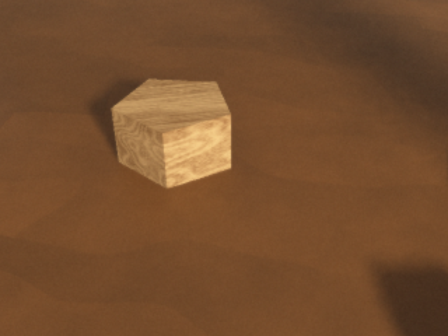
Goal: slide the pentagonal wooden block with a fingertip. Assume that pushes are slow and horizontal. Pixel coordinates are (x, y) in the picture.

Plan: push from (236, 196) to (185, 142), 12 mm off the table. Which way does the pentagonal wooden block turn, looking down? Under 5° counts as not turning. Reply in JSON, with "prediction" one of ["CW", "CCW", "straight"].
{"prediction": "straight"}
